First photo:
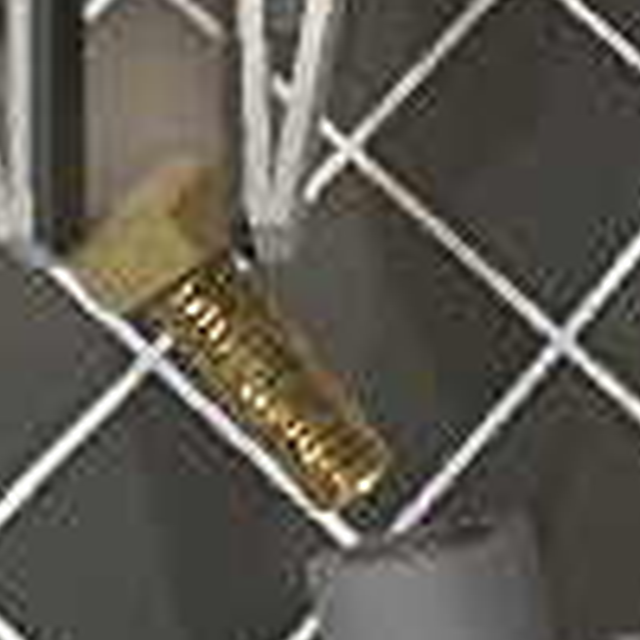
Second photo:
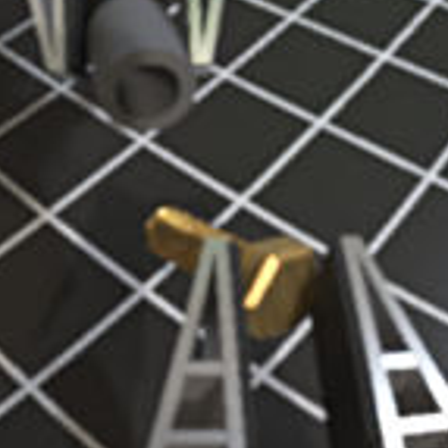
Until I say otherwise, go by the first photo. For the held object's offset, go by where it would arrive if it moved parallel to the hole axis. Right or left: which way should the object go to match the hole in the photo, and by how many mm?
Right, 3.8 mm

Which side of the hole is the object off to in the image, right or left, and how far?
Left, 3.8 mm

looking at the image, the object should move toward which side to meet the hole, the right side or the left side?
the right side

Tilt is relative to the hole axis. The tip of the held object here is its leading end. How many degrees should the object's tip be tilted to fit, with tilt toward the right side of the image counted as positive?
-25°

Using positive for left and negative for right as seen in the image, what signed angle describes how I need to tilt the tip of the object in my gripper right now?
25°

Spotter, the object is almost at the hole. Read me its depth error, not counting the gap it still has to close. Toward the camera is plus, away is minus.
-25.4 mm

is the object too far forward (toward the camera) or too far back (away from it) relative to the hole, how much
too far back, 25.4 mm

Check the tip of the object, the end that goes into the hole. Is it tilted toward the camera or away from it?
Away from it

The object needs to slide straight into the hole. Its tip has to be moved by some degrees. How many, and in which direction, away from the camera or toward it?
20 degrees, toward the camera.

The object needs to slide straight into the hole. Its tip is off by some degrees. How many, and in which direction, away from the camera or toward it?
20 degrees, away from the camera.
